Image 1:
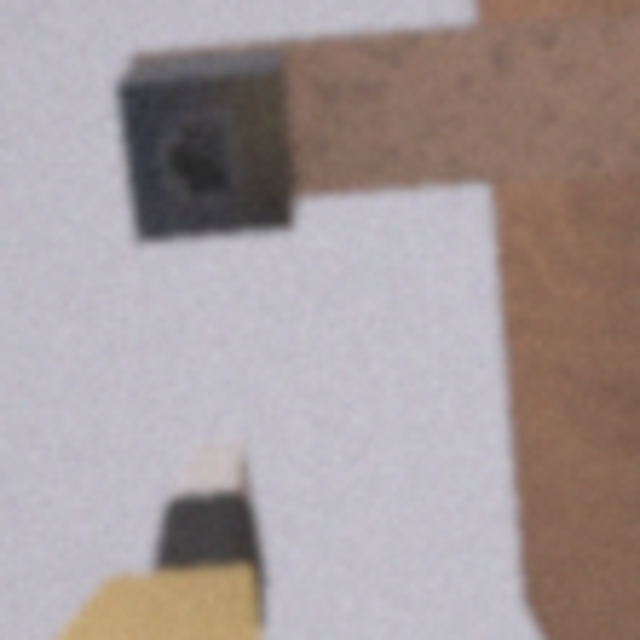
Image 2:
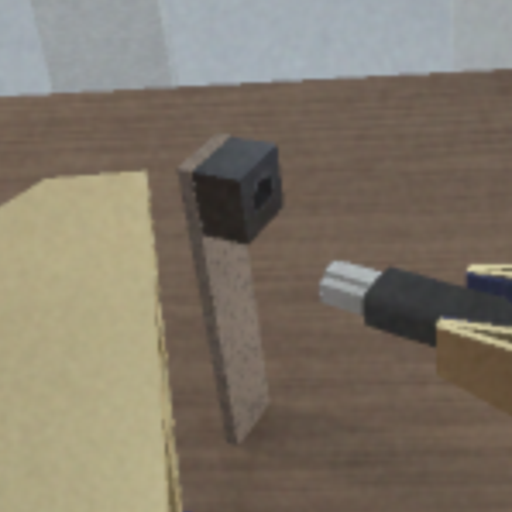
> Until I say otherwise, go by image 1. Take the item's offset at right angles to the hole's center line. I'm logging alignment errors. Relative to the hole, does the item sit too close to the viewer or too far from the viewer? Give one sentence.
It sits too far from the viewer.

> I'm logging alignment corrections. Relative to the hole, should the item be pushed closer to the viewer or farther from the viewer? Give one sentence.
It should be pushed closer to the viewer.

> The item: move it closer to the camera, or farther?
Closer

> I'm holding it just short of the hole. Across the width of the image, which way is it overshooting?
To the right.

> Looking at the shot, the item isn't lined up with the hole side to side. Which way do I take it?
Left

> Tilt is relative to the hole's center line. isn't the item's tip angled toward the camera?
yes
